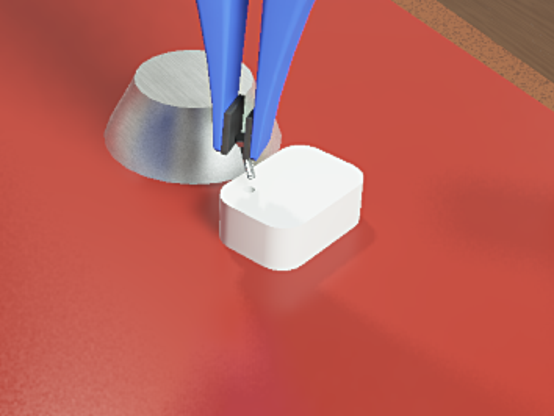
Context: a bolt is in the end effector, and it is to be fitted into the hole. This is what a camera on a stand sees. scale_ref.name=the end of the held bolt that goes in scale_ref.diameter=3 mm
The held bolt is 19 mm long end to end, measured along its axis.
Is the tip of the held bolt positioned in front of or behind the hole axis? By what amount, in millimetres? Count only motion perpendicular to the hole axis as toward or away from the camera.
1.4 mm behind
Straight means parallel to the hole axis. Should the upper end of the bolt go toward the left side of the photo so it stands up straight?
No
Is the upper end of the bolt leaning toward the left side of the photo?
Yes
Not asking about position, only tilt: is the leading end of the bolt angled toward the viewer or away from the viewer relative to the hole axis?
Away
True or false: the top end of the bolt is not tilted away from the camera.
True
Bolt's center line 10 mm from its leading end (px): (246, 155)
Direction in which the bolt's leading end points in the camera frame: [0.19, 0.72, 0.67]
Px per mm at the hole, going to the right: 3.0
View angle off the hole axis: 55.8°
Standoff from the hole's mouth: 4.0 mm
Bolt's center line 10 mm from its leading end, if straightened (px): (252, 151)
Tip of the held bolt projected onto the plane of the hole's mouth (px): (251, 187)
